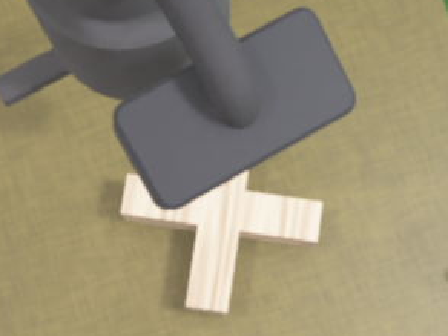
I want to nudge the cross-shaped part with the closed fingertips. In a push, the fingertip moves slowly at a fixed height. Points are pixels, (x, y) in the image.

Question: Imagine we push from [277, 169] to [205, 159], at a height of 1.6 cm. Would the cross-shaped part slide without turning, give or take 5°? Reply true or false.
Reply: false
